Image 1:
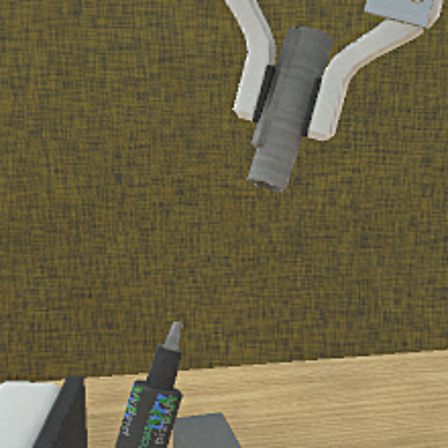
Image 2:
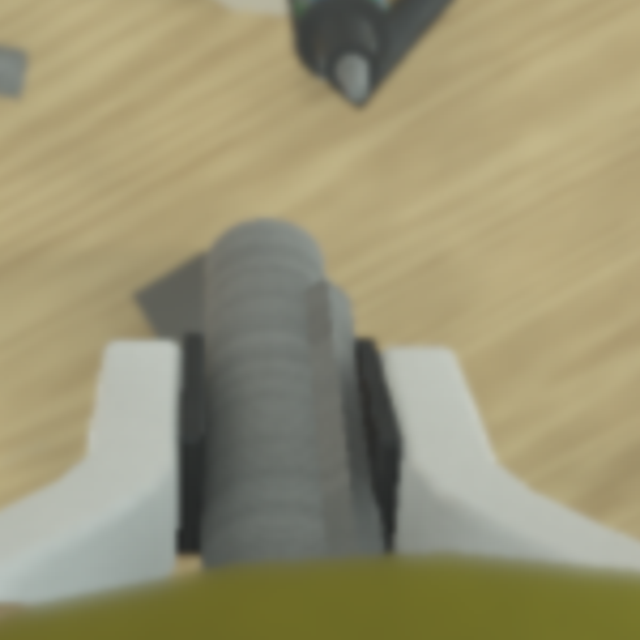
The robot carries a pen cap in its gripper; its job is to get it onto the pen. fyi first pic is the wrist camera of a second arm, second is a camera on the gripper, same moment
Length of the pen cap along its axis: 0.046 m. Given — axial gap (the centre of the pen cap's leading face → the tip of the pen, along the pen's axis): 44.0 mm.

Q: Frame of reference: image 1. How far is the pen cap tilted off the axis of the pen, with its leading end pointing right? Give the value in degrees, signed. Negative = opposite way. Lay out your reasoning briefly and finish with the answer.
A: Leading end at [266, 185]
30 mm back along its center line: [298, 85]
If it were straight, that would be at [296, 82]
The difference has a component of 2.7 px right
At about 3.57 px/mm, that's 2.7 / 3.57 = 0.8 mm
Its back end leans asin(0.8 / 30) = 2° that way, so its leading end points left
So: -2

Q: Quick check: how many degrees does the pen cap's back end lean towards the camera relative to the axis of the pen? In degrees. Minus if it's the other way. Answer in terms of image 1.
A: -7

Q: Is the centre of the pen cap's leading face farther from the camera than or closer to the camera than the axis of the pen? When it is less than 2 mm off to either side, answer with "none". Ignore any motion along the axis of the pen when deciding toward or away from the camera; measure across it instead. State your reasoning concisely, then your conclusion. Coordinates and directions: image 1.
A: Image 1: leading end at [266, 185], pen at [178, 322]
Image 2: leading end at [264, 263], pen at [357, 92]
Let g be the gap along the axis, d the offset away from image 1's camera, and s the offset to the right in image 1
s ≈ 12.8 mm
In image 1 it looks 43.2 mm out along the axis: 0.99 g + 0.12 d = 43.2
In image 2 it looks 13.5 mm out along the axis: 0.41 g + 0.91 d - 0.09 s = 13.5
Solving: g = 44.1 mm, d = -3.8 mm
So: closer
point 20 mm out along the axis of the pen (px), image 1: [198, 254]
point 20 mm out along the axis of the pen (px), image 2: [374, 163]
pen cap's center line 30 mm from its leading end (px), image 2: [276, 516]
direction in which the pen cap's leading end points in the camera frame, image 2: [0.00, -0.56, 0.83]
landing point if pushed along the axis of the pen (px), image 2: [252, 82]
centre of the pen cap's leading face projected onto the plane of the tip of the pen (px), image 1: [221, 336]

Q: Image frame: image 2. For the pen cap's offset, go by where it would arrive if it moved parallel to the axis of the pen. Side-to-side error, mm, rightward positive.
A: -12.8 mm

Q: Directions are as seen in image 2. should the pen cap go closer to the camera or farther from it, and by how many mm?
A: farther from the camera, 3.8 mm

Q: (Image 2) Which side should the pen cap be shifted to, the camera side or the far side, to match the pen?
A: The far side, 3.8 mm.

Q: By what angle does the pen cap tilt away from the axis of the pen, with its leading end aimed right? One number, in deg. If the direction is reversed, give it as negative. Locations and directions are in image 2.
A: 1
